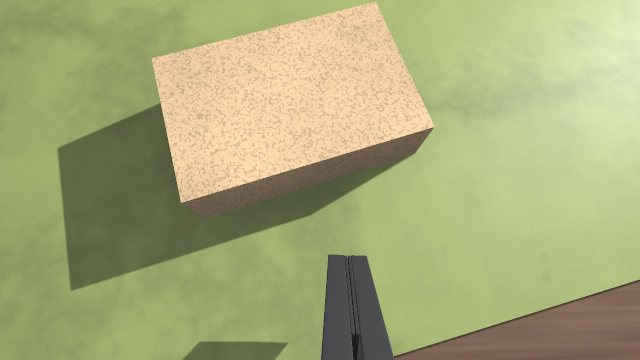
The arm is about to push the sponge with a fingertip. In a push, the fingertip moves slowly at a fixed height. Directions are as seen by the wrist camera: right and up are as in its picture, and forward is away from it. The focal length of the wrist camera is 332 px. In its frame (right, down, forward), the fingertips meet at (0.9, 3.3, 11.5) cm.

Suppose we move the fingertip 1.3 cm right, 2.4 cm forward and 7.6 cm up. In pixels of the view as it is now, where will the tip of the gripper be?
(372, 78)

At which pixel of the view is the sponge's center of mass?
(291, 109)

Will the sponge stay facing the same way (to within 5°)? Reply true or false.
false
